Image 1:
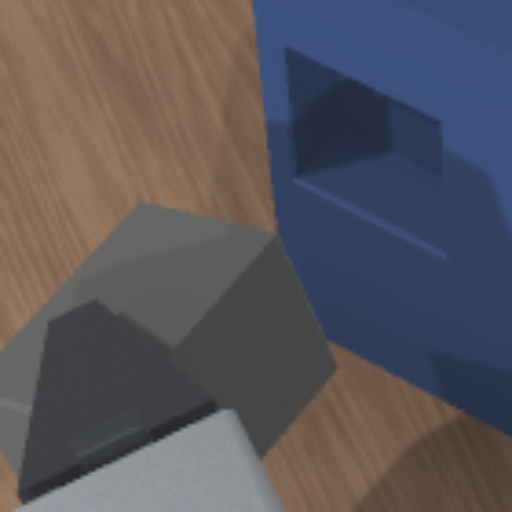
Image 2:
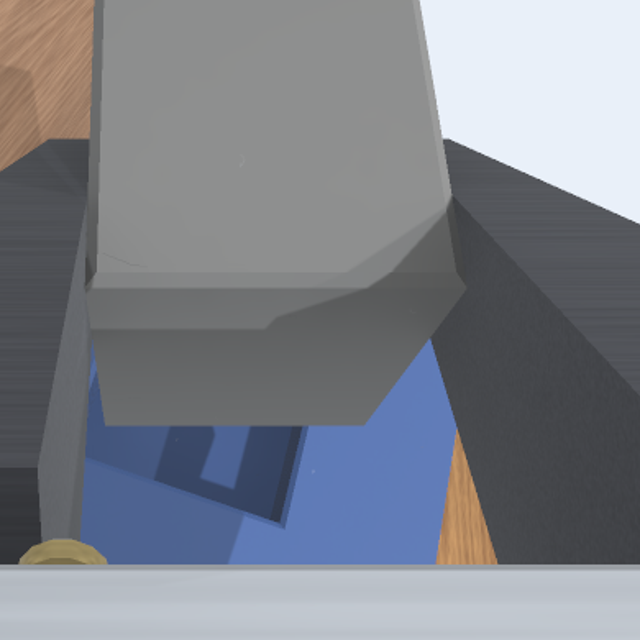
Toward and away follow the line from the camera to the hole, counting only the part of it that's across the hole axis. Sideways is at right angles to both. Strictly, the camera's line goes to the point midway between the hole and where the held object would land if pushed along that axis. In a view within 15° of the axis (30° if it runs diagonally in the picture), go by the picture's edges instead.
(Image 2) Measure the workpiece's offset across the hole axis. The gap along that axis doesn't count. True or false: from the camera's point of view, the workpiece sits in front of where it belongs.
True
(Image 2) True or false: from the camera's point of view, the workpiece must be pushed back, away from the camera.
True
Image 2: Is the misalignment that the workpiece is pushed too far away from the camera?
No
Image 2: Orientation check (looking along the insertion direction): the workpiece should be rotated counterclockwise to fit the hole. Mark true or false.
False
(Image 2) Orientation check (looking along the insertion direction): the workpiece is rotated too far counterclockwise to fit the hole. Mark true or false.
True
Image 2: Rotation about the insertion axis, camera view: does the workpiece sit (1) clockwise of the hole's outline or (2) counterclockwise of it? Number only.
2
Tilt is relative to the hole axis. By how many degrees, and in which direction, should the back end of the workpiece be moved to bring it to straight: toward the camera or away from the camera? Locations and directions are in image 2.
2°, away from the camera
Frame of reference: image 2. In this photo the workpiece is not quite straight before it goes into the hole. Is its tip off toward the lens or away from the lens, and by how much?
Away from the lens, 2°
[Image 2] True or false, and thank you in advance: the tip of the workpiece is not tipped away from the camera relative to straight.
False
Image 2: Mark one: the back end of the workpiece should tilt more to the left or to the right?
right
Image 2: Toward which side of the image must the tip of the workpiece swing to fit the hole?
Left
